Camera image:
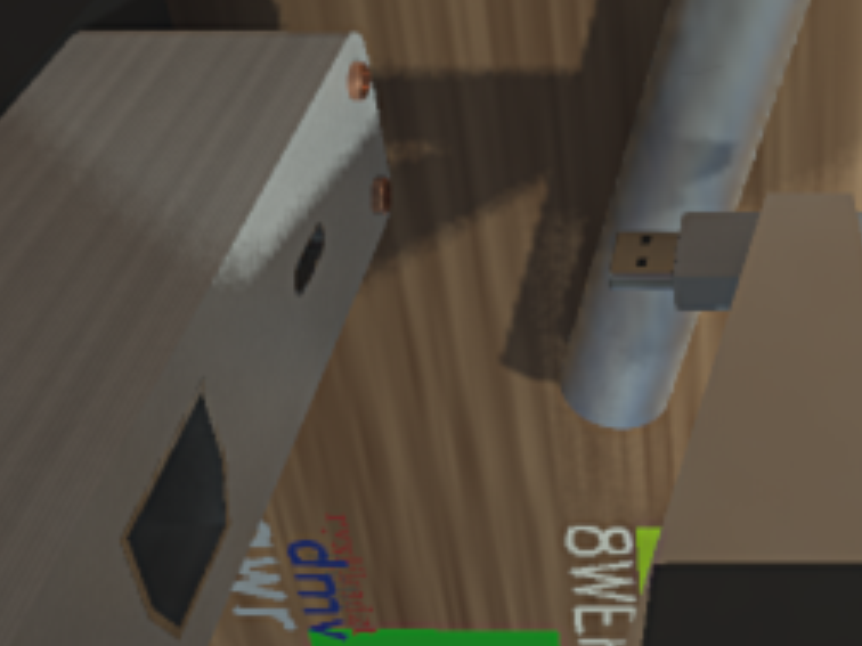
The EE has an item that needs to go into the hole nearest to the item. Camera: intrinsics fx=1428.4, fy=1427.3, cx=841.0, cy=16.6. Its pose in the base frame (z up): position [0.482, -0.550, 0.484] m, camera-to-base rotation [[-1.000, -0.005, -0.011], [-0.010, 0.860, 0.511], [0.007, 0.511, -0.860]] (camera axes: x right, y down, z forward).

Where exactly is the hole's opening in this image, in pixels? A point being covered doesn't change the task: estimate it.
(309, 259)
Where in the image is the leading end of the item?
(613, 260)
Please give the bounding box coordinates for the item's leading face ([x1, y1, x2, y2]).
[608, 231, 619, 290]
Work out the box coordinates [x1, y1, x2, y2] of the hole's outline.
[295, 226, 322, 292]
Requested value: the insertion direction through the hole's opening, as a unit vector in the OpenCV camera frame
[-1.00, -0.01, -0.01]
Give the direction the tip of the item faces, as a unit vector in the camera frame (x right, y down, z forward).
[-1.00, 0.00, 0.00]
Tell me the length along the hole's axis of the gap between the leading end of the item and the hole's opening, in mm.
32.2 mm
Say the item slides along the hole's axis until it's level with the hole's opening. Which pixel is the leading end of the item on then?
(313, 259)
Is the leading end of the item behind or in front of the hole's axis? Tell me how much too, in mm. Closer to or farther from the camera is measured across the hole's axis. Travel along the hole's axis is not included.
behind, 1.1 mm
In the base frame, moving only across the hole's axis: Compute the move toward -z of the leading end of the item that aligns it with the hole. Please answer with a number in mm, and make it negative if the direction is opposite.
-0.9
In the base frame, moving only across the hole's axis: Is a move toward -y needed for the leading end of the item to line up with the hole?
yes
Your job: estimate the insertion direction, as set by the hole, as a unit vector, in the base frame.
[1.00, 0.00, 0.00]
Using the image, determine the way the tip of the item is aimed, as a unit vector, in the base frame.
[1.00, 0.01, -0.01]
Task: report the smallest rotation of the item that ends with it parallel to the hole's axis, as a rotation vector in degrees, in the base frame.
[0, 0, -1]
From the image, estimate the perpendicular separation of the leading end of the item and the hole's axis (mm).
1.1 mm
